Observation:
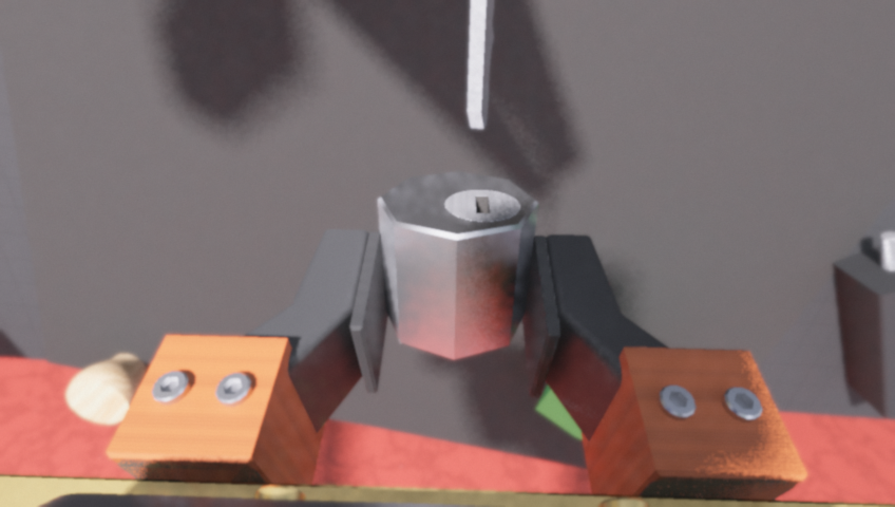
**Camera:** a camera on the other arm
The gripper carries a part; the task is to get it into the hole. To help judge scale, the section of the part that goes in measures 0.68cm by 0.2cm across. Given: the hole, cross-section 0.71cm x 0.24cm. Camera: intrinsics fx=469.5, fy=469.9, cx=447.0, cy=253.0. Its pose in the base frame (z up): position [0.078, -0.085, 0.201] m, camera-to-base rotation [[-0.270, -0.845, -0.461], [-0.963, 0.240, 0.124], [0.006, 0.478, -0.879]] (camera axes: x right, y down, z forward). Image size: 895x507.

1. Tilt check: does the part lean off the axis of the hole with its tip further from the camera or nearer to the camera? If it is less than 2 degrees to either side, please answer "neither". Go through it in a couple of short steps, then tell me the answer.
If it were straight, the part would be seen about 75° from end-on
It's seen about 75° from end-on
Its back end leans 75 - 75 = 0°
Final answer: neither
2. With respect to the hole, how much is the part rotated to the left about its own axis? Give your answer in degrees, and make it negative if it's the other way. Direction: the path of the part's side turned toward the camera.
+15
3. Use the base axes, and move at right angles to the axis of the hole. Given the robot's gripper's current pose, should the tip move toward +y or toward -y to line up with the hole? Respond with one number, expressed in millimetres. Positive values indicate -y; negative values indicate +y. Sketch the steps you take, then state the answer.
Move to the right ≈ 1.3 mm, along [-0.28, -0.96, 0.08]
Move further from the camera ≈ -1.2 mm, along [0.00, -0.09, -1.00]
y: 1.3 × -0.96 + -1.2 × -0.09 = -1.1 mm
Final answer: +1.1
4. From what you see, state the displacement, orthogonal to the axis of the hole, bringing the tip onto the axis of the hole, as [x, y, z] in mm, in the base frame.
[-0.4, -1.1, 1.3]
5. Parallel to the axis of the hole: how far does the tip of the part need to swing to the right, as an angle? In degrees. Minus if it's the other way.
0
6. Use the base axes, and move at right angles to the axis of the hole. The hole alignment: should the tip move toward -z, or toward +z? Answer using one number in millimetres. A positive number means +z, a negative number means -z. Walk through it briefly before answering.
Move to the right ≈ 1.3 mm, along [-0.28, -0.96, 0.08]
Move further from the camera ≈ -1.2 mm, along [0.00, -0.09, -1.00]
z: 1.3 × 0.08 + -1.2 × -1.0 = 1.3 mm
Final answer: +1.3
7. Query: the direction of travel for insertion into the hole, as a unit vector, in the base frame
[-0.96, 0.28, -0.03]
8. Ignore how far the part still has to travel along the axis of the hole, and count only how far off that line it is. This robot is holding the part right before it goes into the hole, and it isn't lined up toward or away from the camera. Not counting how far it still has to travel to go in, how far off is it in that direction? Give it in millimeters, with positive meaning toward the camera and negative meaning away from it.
-1.2 mm
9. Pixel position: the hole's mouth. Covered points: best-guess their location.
(482, 204)
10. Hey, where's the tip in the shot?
(478, 126)
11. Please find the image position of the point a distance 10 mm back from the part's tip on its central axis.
(481, 58)
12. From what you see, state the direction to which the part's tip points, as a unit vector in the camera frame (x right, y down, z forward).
[-0.01, 0.86, 0.50]
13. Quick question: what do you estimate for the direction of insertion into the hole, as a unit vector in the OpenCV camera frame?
[-0.01, 0.86, 0.50]
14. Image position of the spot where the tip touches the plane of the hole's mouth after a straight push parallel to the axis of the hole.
(475, 201)
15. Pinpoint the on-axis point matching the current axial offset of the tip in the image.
(486, 128)
